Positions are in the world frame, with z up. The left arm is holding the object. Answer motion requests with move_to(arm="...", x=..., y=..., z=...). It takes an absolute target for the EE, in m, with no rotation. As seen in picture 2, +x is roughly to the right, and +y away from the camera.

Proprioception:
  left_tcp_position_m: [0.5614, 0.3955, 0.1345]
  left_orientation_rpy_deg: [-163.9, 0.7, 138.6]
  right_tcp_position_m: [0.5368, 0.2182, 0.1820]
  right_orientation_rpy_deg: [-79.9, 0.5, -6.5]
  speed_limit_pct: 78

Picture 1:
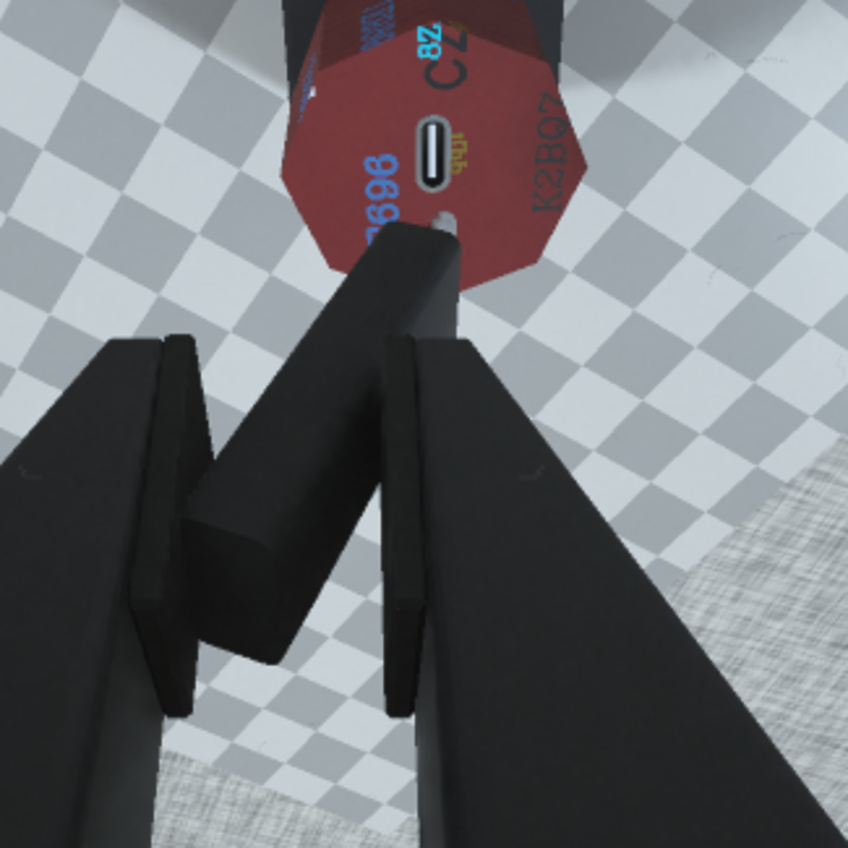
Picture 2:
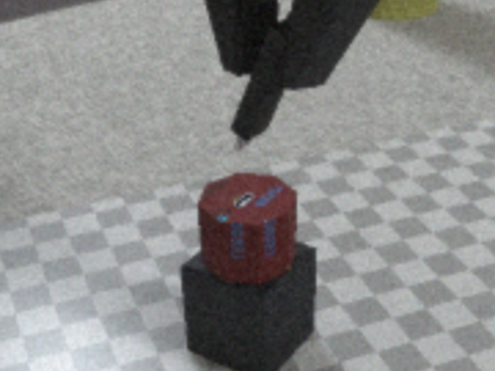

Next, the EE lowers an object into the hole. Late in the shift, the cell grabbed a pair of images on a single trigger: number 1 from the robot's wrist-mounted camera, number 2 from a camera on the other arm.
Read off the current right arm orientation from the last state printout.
[-79.9, 0.5, -6.5]

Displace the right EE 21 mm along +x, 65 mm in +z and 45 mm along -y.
move_to(arm="right", x=0.5578, y=0.1732, z=0.2470)
